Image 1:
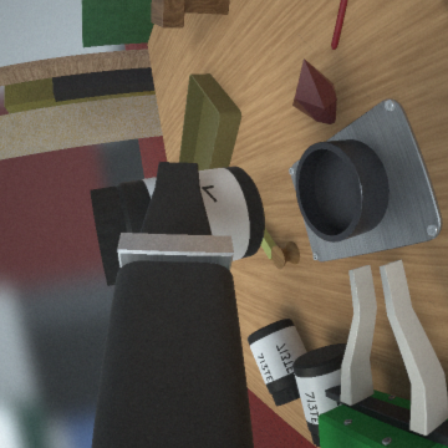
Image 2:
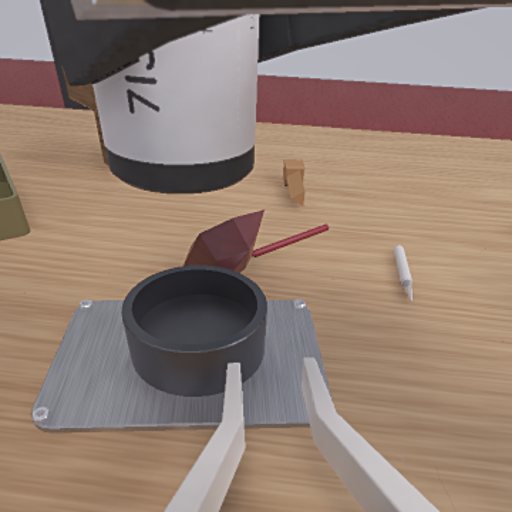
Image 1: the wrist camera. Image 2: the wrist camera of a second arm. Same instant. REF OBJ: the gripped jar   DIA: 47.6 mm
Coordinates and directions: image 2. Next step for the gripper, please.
It's lined up and straight, so push it straight in.
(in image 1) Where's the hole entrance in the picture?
(324, 192)
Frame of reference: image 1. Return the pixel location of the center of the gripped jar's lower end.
(243, 211)
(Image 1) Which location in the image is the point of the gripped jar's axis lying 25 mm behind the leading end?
(198, 219)
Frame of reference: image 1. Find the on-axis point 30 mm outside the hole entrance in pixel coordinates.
(285, 200)
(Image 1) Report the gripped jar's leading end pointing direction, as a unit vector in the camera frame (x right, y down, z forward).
[0.94, -0.16, 0.30]
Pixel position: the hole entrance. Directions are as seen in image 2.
(195, 302)
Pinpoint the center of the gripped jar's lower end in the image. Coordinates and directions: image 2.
(183, 168)
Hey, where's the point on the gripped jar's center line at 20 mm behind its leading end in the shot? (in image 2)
(178, 101)
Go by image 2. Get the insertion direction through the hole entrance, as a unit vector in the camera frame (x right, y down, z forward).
[-0.04, 0.75, 0.66]
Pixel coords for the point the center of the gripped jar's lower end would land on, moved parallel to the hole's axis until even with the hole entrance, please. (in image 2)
(193, 304)
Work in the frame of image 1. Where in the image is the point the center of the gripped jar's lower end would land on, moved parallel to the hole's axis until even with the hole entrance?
(324, 194)
